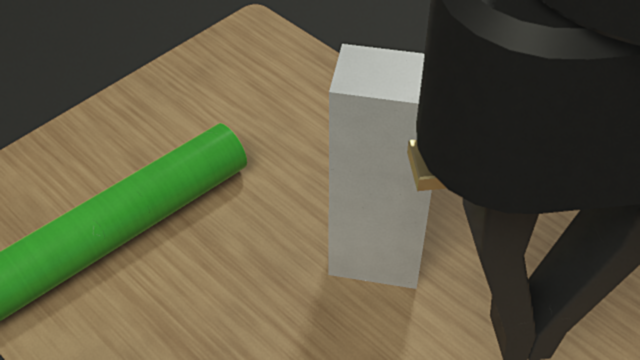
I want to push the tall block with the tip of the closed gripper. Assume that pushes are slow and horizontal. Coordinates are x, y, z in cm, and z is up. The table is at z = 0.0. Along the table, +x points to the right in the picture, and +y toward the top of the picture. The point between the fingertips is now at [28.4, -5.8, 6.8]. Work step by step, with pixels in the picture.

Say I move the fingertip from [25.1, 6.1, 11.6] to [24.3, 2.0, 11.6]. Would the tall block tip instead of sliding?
Center of mass: [382, 178]
Path: [421, 42] to [410, 107]
The push is 11.6 cm up, and the edge of the base is 1.6 cm past the center of mass.
Tipping takes table friction over about 0.1, and most tables have more.
Answer: Yes
